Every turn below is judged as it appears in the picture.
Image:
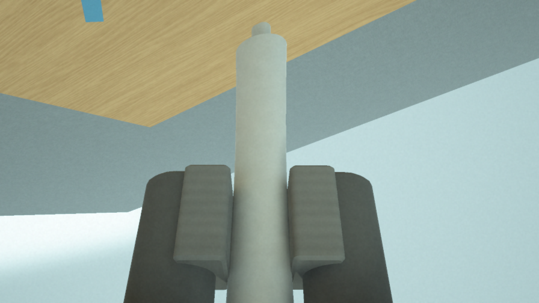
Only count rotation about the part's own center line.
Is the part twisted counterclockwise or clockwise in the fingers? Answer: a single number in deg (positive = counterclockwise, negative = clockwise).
31.8

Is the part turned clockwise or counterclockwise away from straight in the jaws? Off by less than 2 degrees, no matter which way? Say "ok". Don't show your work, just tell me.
counterclockwise
